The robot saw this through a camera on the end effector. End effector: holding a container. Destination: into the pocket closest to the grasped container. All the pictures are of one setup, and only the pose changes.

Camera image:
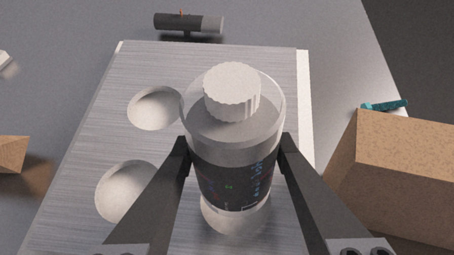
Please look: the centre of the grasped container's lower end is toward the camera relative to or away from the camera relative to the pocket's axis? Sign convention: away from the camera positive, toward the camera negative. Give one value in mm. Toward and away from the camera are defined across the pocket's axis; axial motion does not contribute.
3.5

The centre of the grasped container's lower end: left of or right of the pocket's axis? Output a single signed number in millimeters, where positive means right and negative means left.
-0.2

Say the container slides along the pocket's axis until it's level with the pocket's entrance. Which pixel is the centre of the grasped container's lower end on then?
(235, 195)

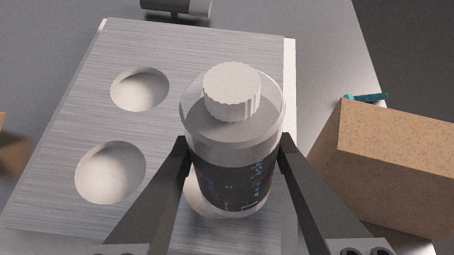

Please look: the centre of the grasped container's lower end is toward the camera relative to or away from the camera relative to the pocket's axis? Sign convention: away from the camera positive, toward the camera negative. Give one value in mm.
-5.5

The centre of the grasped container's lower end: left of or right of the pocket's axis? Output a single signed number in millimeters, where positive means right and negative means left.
11.8

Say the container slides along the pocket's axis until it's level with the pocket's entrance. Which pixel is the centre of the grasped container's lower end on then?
(233, 192)

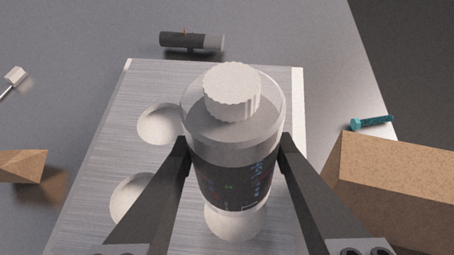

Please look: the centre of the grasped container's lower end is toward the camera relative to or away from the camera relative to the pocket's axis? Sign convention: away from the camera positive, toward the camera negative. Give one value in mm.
0.0

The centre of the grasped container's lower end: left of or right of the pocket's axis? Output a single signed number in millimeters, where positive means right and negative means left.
0.0

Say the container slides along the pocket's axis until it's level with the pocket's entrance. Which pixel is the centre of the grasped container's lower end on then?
(235, 209)

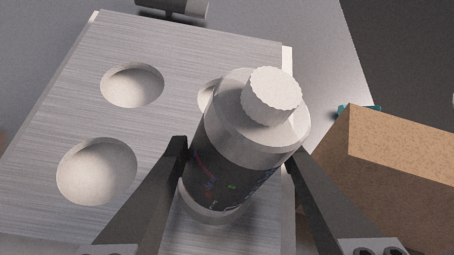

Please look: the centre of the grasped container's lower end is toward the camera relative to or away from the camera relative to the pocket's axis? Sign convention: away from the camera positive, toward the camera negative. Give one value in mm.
0.6

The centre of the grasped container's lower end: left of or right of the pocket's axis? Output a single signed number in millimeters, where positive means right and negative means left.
-2.5

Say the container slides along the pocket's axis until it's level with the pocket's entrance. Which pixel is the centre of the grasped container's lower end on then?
(211, 186)

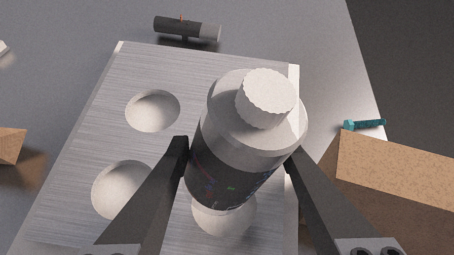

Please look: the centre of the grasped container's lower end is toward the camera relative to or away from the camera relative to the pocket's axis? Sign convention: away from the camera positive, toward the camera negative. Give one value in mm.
0.7

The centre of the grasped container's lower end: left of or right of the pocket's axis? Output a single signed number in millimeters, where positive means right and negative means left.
-7.7

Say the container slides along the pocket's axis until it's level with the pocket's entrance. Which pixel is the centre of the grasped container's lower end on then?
(214, 202)

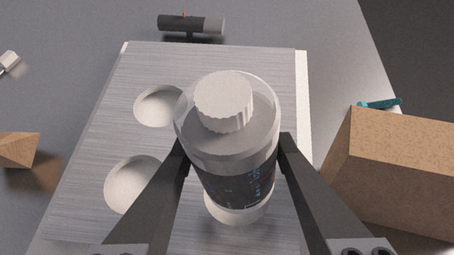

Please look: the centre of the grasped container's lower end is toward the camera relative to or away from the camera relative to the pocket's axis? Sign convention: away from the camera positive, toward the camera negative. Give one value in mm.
-2.7

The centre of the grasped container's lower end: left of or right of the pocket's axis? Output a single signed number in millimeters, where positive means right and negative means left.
1.7

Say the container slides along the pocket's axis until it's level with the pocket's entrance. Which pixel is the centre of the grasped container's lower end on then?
(239, 195)

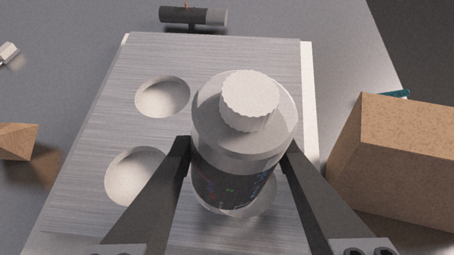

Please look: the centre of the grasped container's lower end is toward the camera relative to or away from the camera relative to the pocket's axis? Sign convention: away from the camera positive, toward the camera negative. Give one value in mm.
-5.3

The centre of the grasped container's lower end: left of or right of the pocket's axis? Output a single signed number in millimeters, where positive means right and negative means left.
-12.0

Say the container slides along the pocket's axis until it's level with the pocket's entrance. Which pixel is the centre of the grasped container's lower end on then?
(226, 190)

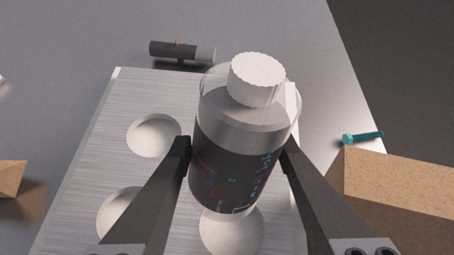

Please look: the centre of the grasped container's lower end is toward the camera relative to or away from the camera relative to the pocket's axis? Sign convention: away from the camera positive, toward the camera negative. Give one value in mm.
6.4

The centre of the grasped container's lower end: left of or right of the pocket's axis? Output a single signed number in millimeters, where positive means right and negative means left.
-10.2

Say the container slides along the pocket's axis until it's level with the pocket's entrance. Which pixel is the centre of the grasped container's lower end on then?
(220, 216)
